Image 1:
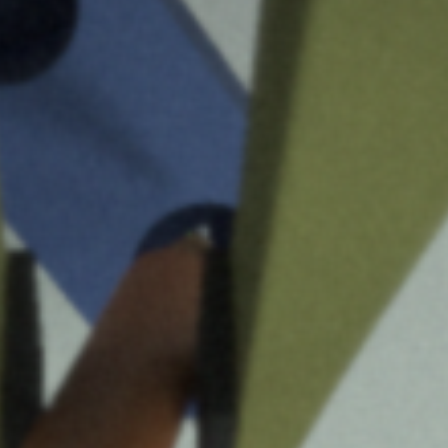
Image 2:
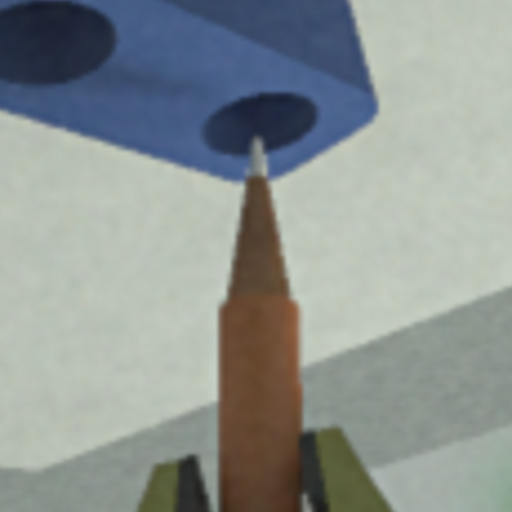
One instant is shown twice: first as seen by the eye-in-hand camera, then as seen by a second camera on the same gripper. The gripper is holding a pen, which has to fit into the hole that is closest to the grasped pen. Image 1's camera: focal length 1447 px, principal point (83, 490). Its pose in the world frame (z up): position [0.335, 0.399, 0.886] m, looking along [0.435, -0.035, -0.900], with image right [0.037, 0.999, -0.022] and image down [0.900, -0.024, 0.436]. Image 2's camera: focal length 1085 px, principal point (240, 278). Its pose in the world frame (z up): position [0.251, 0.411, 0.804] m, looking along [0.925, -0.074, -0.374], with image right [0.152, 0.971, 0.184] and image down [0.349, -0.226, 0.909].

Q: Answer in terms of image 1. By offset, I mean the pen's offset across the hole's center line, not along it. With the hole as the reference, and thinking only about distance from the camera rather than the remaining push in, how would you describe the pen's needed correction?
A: Further from the camera
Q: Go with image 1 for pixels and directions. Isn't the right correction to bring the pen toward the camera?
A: No
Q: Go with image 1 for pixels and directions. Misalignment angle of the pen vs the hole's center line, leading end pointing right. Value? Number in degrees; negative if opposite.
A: 10
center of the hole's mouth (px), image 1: (205, 276)
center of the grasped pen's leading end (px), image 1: (202, 230)
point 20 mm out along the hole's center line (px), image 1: (216, 336)
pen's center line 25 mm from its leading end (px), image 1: (167, 306)
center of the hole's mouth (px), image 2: (260, 125)
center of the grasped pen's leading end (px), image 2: (256, 140)
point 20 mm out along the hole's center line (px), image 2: (288, 252)
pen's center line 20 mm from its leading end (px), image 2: (258, 280)
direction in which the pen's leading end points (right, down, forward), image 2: [-0.01, -0.94, 0.35]
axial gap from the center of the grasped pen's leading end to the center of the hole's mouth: 0.6 cm
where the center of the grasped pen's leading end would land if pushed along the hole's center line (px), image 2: (248, 101)
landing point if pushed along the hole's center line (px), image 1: (199, 216)
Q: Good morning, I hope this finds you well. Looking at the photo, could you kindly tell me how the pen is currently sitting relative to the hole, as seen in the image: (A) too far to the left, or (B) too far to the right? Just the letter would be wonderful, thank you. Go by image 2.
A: A
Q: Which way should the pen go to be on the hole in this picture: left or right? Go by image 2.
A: right
